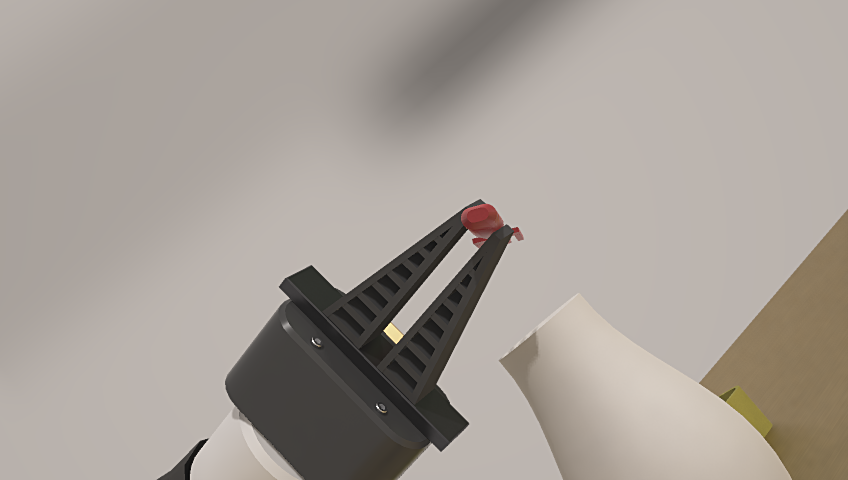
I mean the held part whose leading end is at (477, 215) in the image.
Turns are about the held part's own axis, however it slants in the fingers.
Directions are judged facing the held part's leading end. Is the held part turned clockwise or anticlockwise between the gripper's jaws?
Clockwise
